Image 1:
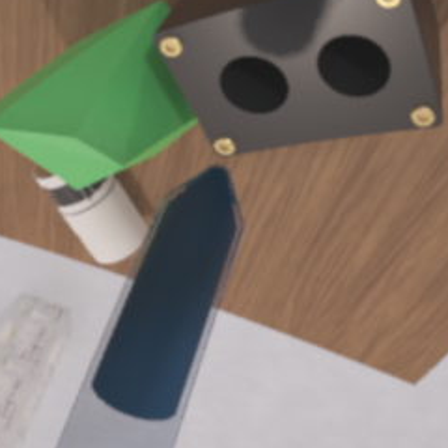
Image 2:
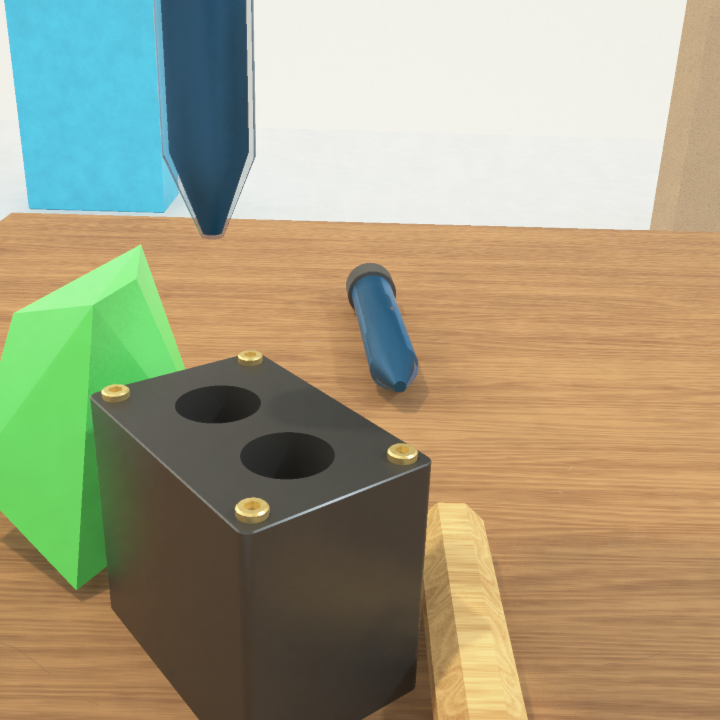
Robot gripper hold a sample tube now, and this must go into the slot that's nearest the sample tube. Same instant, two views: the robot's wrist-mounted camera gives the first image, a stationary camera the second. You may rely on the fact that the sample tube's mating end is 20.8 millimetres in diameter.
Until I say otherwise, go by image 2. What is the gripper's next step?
It's lined up and straight, so guide it straight in.
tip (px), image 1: (219, 171)
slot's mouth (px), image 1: (253, 85)
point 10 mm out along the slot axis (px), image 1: (247, 102)
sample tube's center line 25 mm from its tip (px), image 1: (194, 237)
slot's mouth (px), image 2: (218, 403)
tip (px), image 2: (212, 236)
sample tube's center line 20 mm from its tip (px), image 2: (209, 149)
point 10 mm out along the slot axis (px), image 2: (216, 367)
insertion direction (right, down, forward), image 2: [-0.03, 0.92, 0.40]
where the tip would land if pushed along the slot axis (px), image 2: (218, 403)
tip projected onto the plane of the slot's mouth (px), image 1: (254, 85)
